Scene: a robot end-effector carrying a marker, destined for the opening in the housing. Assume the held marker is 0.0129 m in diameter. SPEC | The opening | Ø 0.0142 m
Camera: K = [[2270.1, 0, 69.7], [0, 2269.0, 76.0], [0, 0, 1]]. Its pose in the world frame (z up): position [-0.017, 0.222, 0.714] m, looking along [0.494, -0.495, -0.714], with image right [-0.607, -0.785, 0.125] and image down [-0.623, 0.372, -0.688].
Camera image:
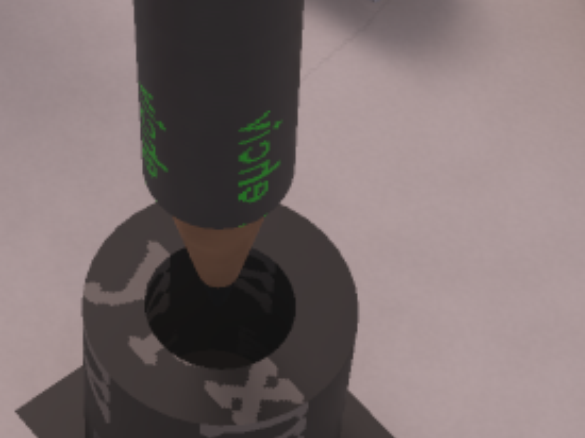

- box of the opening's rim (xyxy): [144, 240, 295, 369]
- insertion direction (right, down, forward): [0.02, 0.61, 0.79]
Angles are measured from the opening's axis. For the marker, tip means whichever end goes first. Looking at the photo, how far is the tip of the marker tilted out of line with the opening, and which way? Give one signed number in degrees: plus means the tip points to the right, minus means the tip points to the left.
2°
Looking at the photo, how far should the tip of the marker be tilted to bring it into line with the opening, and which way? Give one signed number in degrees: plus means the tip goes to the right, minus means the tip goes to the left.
-2°
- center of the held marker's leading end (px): (218, 300)
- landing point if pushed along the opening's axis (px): (218, 301)
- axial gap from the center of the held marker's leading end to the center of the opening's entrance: 0 mm
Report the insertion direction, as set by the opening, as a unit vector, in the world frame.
[0.00, -0.18, -0.98]
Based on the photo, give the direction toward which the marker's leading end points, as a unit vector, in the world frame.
[0.04, -0.25, -0.97]
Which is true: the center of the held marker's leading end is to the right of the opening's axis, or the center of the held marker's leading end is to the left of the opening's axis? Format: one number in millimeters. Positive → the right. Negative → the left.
0
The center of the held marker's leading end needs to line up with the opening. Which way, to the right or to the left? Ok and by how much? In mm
0 mm
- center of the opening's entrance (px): (220, 303)
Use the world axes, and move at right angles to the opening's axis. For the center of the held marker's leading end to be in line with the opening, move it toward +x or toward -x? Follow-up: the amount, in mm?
0 mm
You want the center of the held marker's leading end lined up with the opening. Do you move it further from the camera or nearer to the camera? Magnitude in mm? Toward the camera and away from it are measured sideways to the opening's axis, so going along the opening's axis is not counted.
0 mm
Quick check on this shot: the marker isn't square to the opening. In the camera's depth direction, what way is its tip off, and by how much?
Away from the camera, 5°
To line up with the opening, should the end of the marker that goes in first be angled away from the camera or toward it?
toward
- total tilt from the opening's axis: 5°
